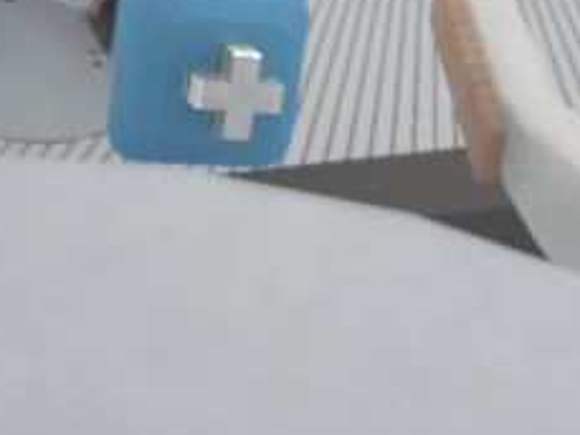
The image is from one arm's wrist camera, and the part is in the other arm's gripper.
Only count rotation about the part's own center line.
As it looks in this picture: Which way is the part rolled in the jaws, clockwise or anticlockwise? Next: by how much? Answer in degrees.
17 degrees anticlockwise
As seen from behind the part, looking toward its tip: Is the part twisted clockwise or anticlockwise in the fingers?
Clockwise
